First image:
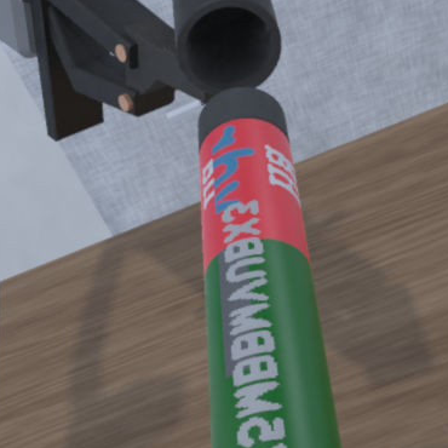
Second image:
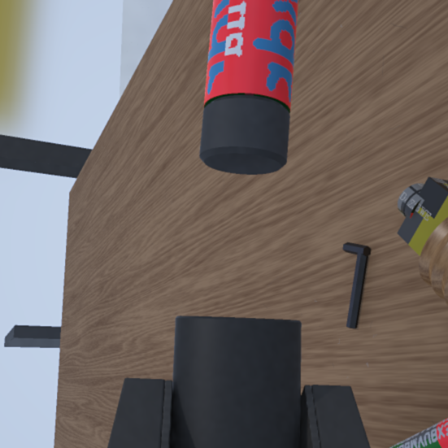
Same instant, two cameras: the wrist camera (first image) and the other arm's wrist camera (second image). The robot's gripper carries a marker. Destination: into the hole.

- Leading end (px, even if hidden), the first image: (241, 122)
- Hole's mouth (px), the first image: (229, 49)
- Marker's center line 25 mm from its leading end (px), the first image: (250, 205)
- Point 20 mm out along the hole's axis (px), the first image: (237, 95)
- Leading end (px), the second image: (242, 164)
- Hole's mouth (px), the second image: (238, 318)
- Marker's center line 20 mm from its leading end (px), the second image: (250, 68)
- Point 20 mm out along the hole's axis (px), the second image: (240, 214)
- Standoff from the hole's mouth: 30.1 mm
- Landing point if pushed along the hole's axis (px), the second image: (238, 318)
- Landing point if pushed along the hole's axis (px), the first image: (228, 49)
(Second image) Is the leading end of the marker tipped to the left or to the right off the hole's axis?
Left
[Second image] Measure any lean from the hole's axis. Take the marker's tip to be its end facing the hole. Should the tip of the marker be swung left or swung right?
It should be swung right.
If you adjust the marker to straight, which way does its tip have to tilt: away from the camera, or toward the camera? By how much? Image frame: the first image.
Away from the camera, 2.4 degrees
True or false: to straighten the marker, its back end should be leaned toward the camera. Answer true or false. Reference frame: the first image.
true
